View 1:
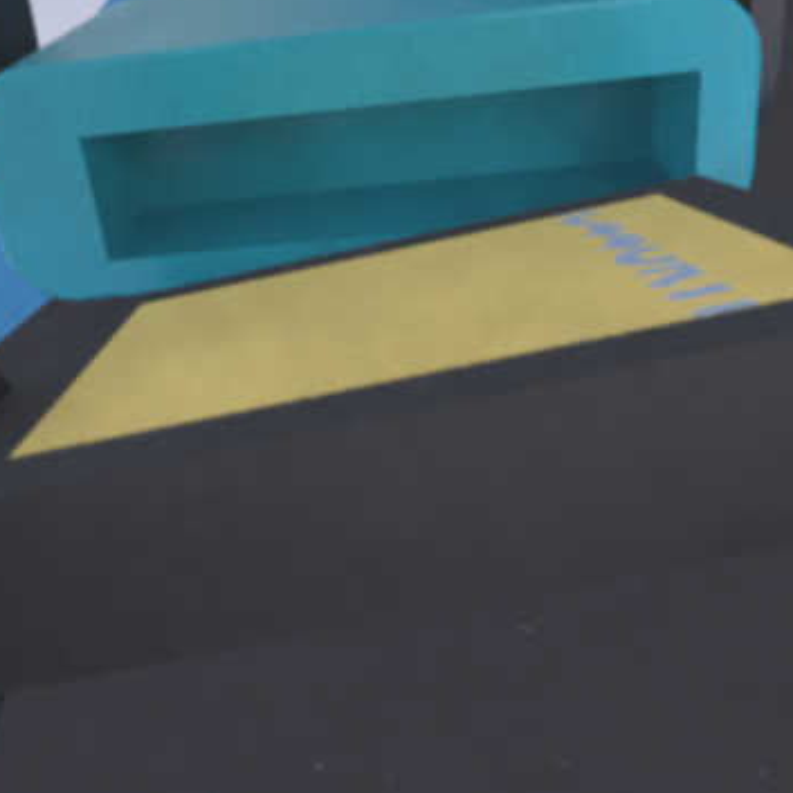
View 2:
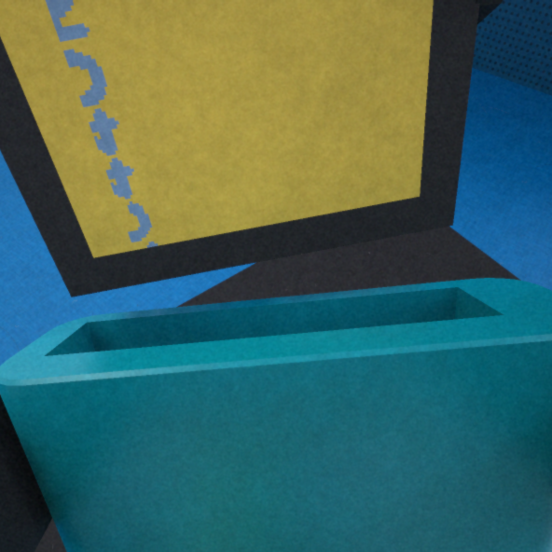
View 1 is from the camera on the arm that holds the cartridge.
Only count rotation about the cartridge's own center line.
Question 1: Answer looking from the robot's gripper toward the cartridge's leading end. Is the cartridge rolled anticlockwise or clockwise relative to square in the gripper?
anticlockwise
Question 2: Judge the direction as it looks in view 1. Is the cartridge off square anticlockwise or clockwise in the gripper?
anticlockwise
